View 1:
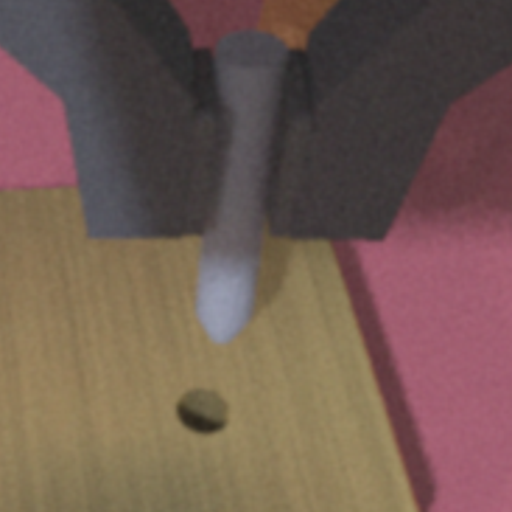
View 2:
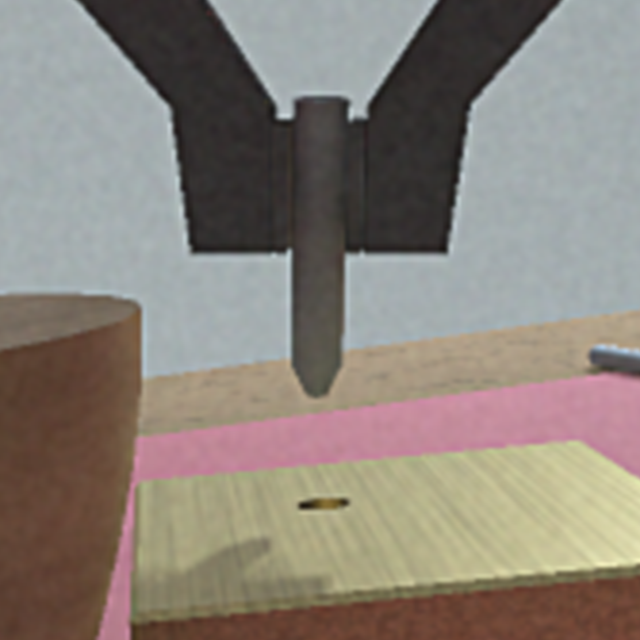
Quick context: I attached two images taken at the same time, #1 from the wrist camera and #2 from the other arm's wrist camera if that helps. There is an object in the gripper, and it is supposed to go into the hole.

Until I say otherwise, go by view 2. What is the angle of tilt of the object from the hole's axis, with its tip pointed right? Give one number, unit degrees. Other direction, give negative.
-4

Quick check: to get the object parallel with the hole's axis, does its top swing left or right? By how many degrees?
4° left

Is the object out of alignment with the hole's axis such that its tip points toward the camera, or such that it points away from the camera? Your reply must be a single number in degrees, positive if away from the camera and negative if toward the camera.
8

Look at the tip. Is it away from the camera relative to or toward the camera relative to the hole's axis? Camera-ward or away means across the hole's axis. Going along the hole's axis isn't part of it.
Toward

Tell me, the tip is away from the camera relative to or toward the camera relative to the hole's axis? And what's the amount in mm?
0.9 mm toward
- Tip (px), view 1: (221, 335)
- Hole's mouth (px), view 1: (203, 411)
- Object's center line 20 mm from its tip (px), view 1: (236, 191)
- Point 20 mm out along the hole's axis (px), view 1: (231, 310)
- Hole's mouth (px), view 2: (323, 503)
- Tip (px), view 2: (316, 394)
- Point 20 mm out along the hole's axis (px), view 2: (313, 348)
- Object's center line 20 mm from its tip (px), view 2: (319, 233)
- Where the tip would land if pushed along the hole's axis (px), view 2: (323, 505)
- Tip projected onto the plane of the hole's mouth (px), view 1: (202, 405)

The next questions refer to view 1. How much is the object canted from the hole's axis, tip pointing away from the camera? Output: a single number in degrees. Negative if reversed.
-6

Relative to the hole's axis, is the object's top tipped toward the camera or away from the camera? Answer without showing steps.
Away
